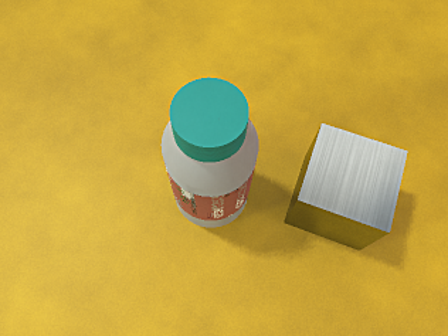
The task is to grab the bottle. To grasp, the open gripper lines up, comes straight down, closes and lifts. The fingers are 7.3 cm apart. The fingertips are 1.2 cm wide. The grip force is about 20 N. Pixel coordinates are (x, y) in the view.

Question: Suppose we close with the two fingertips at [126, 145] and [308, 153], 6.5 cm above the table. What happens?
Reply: It's held firmly, and lifts cleanly.
